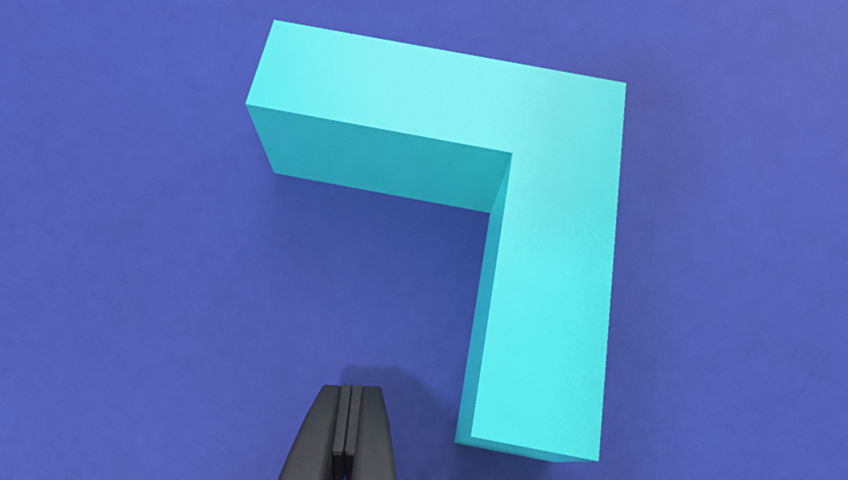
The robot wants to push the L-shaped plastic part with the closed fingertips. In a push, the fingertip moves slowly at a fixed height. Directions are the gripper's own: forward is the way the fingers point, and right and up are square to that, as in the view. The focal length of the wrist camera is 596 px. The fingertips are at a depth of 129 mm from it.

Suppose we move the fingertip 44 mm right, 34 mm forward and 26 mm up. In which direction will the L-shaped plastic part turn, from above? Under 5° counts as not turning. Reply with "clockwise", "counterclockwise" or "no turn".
counterclockwise

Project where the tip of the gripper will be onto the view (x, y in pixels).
(543, 220)
